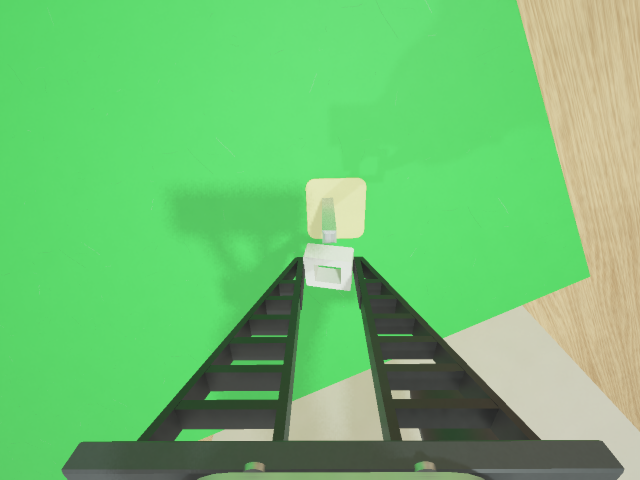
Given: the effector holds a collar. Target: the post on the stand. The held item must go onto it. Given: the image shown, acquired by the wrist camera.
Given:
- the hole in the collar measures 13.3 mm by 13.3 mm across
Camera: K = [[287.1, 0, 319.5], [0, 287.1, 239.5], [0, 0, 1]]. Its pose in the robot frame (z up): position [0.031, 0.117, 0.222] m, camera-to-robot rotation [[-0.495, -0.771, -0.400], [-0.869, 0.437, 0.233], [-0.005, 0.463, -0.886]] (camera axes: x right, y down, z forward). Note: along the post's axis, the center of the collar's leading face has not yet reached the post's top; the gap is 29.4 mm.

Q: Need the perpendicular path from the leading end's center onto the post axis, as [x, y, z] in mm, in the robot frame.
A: [-2.0, 0.9, 0.0]
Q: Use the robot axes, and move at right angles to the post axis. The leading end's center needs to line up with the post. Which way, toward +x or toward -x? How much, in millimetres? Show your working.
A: Move to the right ≈ 0.0 mm, along [-0.44, -0.90, 0.00]
Move further from the camera ≈ 2.2 mm, along [-0.90, 0.44, 0.00]
x: 0.0 × -0.44 + 2.2 × -0.9 = -2.0 mm
So: 2.0 mm -x
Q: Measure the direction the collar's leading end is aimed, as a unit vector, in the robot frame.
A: [0.19, -0.31, -0.93]
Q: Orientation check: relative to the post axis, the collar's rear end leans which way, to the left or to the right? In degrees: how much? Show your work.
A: Leading end at (330, 260)
10 mm back along its center line: (327, 275)
If it were straight, that would be at (331, 271)
The difference has a component of 4.1 px to the left
At about 2.04 px/mm, that's 4.1 / 2.04 = 2.0 mm
Its rear end leans asin(2.0 / 10) = 12° that way, so its leading end points to the right
So: 12 degrees left
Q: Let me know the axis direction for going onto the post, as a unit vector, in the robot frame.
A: [0.00, 0.00, -1.00]
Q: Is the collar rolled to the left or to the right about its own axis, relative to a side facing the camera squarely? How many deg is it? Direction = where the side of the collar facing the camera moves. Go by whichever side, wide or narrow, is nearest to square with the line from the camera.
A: 9 degrees left
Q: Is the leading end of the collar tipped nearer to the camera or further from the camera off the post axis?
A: nearer
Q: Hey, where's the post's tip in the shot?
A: (329, 238)
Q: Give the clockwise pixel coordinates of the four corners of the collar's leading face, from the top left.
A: (306, 242), (354, 247), (352, 276), (310, 271)
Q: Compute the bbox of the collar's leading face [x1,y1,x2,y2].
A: [306, 242, 354, 276]
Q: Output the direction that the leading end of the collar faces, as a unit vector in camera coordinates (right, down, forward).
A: [0.18, -0.71, 0.68]
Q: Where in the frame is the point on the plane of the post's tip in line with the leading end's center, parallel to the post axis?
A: (329, 234)
